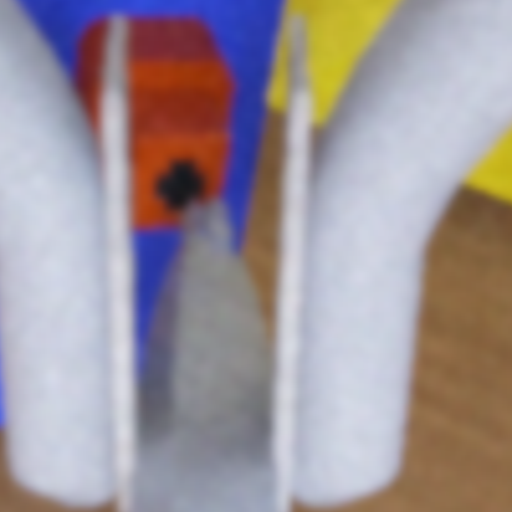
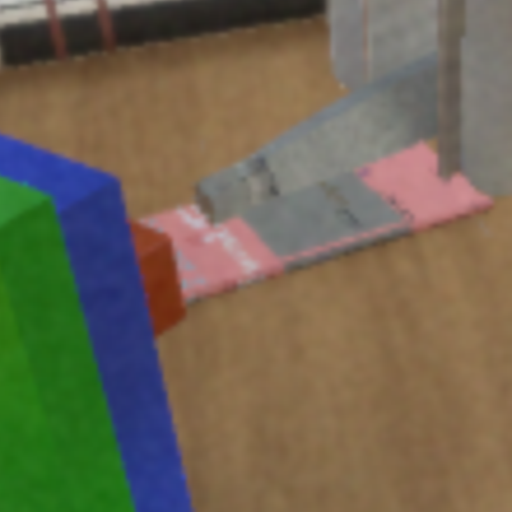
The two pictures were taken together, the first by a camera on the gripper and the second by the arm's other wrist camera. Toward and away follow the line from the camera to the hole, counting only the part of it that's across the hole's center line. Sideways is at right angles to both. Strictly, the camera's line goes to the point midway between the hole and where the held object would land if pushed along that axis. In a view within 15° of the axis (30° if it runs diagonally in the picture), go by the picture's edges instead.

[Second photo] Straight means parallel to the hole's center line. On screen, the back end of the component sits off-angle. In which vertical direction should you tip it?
Up

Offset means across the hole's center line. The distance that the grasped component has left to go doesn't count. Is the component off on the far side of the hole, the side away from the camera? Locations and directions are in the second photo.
No

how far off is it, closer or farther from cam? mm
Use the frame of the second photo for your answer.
closer, 1.0 mm

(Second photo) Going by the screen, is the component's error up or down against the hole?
The error is up on the screen.

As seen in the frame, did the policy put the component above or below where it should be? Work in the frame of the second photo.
Above

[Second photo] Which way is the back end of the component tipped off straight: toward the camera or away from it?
The back end is tipped toward the camera.

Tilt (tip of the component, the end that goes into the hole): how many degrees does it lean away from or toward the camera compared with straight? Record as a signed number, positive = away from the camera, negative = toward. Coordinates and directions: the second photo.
16°
